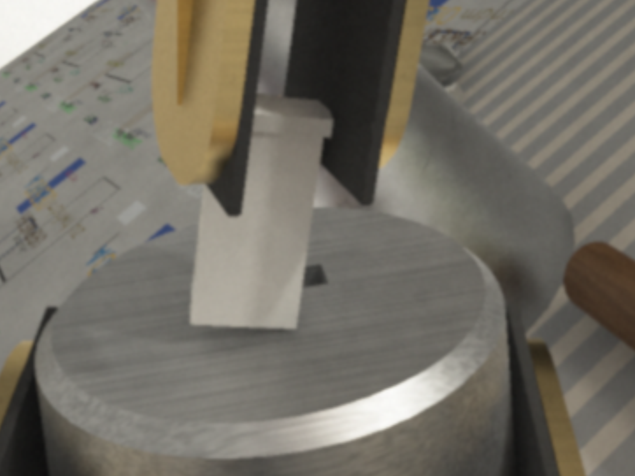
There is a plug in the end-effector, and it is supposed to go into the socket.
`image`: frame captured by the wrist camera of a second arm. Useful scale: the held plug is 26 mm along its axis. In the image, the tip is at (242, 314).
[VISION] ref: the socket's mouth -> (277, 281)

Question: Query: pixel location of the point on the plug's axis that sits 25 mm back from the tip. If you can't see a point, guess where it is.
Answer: (268, 110)
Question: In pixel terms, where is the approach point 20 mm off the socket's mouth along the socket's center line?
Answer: (262, 130)
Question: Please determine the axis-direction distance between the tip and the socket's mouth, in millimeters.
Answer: 1.6 mm
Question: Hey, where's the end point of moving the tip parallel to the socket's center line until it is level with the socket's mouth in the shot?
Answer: (243, 327)
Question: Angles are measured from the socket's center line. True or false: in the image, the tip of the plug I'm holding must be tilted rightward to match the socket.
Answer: True
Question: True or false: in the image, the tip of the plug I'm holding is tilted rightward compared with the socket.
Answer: False
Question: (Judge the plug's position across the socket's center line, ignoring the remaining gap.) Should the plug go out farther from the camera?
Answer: Yes
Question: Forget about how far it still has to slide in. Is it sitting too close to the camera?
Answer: Yes
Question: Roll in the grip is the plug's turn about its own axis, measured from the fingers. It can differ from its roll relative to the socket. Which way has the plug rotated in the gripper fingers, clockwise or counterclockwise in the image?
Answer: Clockwise
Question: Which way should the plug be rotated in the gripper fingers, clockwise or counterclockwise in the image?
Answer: Counterclockwise
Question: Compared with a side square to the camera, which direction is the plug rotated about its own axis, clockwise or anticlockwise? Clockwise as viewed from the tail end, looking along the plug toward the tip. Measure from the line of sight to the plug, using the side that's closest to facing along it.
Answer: anticlockwise
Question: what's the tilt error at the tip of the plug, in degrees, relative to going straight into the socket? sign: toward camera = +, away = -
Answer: -6°
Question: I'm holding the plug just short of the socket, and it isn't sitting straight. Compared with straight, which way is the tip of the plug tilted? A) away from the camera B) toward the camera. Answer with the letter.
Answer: A
